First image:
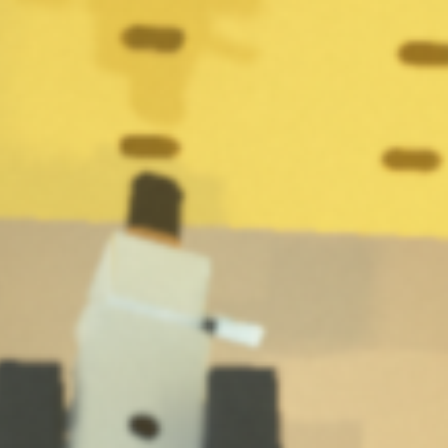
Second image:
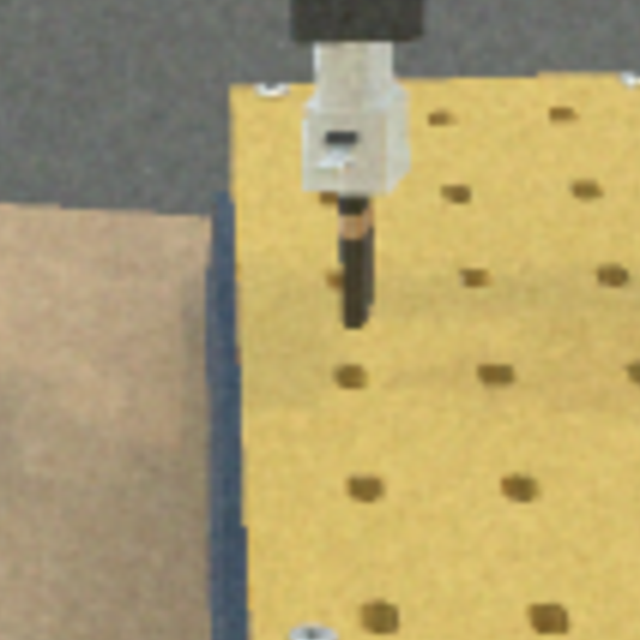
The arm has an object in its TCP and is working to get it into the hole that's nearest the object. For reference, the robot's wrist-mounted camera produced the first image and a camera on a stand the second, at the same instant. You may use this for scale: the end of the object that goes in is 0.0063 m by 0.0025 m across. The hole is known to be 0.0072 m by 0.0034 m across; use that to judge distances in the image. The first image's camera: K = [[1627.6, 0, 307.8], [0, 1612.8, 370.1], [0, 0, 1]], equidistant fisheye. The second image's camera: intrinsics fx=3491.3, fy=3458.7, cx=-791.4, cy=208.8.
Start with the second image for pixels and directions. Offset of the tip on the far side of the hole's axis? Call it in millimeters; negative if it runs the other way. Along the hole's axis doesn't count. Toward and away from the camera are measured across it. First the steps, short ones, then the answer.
The second image: tip at (356, 322), hole at (352, 375)
The first image: tip at (157, 180), hole at (149, 147)
Let g be the gap along the axis, d the offset away from the second image's camera, and s the offset to the right in the second image
s ≈ 0.5 mm
In the second image it looks 5.8 mm out along the axis: 0.93 g + 0.37 d = 5.8
In the first image it looks 1.2 mm across the axis (right is positive): -1.0 d + 0.02 s = 1.2
Solving: g = 6.7 mm, d = -1.2 mm
Answer: -1.2

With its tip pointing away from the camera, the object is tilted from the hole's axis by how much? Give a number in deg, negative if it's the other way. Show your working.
If it were straight, the object would be seen about 69° from end-on
It's seen about 70° from end-on
Its tail end leans 70 - 69 = 1° farther from the camera, so its tip points closer to the camera
Answer: -1

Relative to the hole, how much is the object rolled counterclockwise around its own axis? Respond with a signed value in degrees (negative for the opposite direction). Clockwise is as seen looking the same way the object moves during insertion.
-16

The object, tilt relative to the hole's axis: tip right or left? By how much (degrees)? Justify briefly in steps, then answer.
Tip at (356, 322)
20 mm back along its center line: (355, 149)
If it were straight, that would be at (354, 150)
The difference has a component of 0.9 px right
At about 9.79 px/mm, that's 0.9 / 9.79 = 0.1 mm
Its tail end leans asin(0.1 / 20) = 0° that way
Answer: 0 degrees
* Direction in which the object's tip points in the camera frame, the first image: [-0.02, -0.70, 0.72]
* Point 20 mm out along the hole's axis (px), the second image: (350, 206)
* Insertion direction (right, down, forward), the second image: [0.12, 0.94, 0.31]
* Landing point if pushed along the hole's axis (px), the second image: (357, 379)
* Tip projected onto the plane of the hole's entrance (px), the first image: (159, 144)
